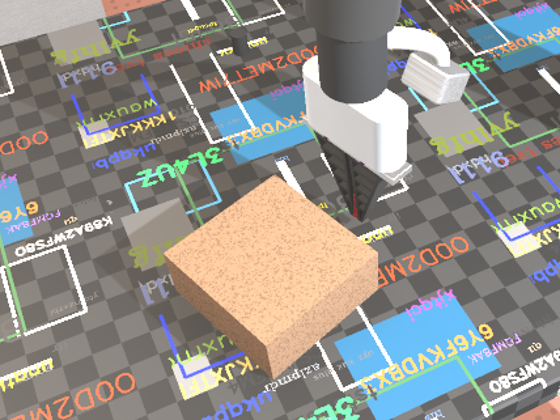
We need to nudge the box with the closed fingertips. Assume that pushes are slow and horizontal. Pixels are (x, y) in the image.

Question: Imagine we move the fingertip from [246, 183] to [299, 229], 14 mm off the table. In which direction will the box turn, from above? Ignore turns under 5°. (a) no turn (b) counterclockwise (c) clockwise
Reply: c
